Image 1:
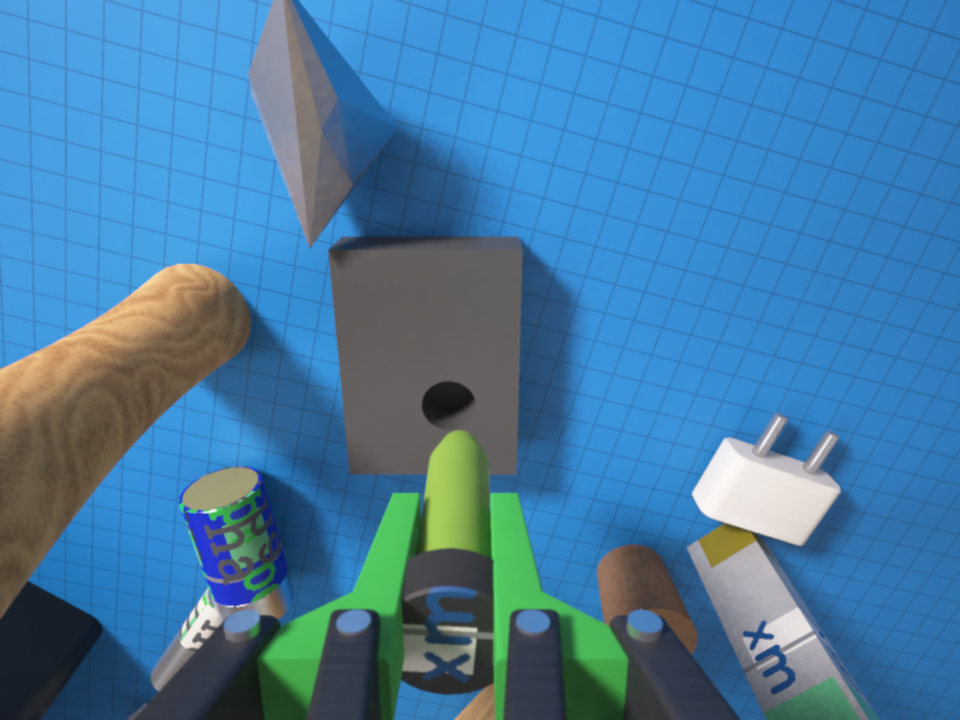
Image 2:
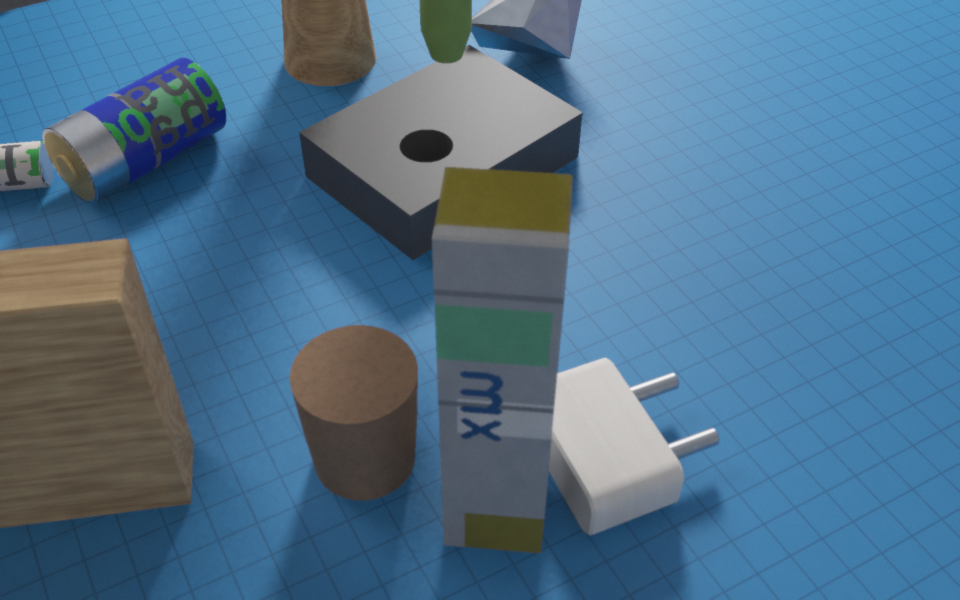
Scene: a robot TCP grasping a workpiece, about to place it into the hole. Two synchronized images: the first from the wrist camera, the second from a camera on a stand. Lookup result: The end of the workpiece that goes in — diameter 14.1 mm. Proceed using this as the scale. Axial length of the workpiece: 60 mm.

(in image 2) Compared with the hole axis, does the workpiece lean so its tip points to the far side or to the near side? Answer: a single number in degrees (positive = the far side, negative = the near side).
0.0
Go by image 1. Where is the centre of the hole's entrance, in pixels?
(448, 405)
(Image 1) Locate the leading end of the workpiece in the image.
(460, 446)
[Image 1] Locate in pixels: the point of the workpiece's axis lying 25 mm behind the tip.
(456, 508)
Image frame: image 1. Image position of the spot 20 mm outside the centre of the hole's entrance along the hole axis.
(445, 439)
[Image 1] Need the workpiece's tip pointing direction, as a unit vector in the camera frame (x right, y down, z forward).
[0.00, -0.39, 0.92]
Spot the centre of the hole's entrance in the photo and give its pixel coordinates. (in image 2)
(426, 145)
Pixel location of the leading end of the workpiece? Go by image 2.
(446, 54)
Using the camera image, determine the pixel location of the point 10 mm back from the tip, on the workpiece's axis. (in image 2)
(445, 22)
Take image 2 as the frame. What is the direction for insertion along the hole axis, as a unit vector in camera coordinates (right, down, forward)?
[-0.01, 0.69, 0.72]
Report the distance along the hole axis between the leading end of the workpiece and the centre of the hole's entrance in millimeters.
32.0 mm
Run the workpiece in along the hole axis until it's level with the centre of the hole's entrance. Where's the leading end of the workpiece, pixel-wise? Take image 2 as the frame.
(448, 145)
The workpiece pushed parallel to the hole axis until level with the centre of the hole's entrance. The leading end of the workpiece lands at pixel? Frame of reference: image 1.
(463, 390)
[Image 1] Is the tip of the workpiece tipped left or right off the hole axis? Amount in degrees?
0.0°
